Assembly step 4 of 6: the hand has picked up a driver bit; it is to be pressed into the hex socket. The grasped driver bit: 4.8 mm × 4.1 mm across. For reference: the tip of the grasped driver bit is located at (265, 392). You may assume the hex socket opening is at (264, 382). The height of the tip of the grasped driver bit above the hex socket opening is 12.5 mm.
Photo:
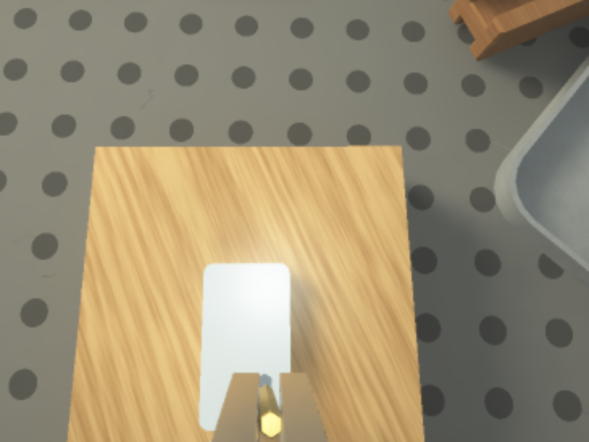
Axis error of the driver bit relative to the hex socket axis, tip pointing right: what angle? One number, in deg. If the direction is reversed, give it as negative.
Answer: -1
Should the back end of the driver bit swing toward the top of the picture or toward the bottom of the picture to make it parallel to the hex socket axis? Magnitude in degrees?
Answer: Down, 5 deg
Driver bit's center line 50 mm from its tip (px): (269, 417)
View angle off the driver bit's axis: 5 deg
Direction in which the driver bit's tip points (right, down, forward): [-0.03, 0.37, 0.93]
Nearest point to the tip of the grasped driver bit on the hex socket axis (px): (264, 390)
